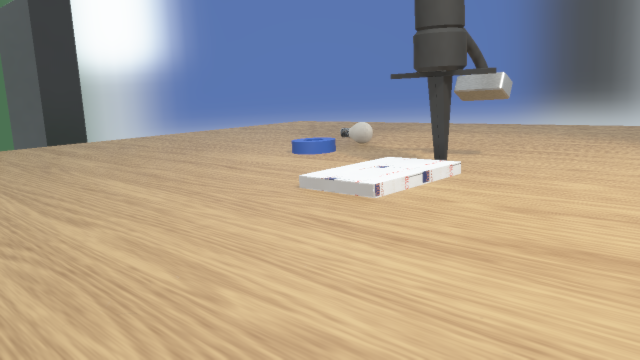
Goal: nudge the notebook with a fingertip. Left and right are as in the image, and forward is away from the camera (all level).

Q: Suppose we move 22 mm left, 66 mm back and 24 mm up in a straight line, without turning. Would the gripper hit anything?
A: No
